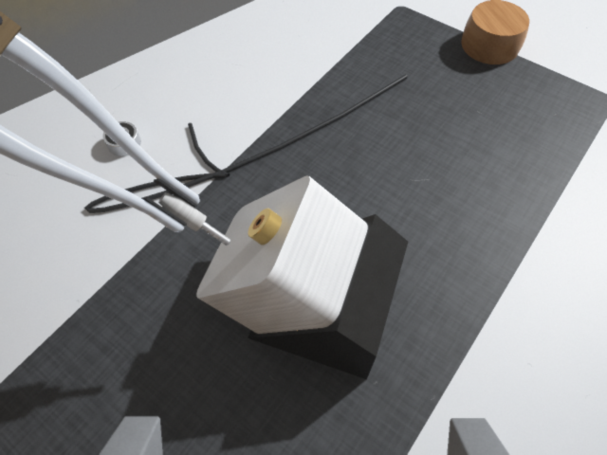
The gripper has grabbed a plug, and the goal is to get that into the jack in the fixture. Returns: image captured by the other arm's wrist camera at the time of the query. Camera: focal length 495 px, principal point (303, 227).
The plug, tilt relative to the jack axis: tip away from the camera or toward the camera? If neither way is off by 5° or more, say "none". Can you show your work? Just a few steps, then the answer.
If it were straight, the plug would be seen about 71° from end-on
It's seen about 72° from end-on
Its back end leans 72 - 71 = 1° away from the camera, so its tip points toward the camera
Answer: none
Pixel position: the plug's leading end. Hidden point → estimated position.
(228, 242)
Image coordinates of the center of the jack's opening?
(258, 222)
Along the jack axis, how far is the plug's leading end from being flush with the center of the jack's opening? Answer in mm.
6.8 mm
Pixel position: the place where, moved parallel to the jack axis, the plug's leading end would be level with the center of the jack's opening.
(239, 249)
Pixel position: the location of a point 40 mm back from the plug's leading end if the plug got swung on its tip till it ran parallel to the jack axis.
(163, 198)
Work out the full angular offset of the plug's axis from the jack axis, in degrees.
1°
